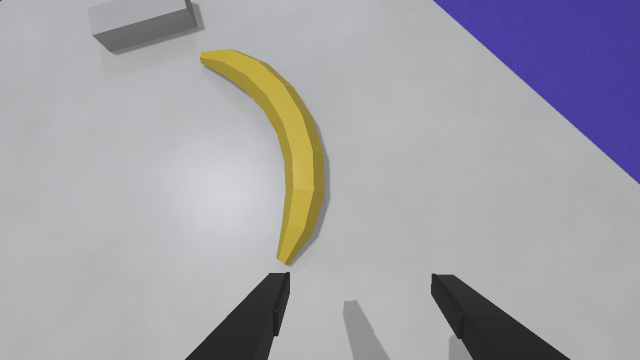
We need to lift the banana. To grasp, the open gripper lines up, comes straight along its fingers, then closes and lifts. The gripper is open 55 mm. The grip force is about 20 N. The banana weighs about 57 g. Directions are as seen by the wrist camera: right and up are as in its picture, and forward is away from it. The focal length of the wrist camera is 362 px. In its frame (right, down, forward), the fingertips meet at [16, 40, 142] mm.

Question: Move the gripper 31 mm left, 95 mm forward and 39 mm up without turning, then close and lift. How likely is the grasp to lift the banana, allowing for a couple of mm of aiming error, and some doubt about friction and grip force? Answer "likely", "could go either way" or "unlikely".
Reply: likely

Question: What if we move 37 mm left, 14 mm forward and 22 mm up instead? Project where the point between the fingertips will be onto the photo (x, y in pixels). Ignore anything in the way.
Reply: [269, 221]

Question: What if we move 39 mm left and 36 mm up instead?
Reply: [261, 191]

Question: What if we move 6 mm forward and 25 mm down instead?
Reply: [358, 340]

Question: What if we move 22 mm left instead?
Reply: [304, 282]
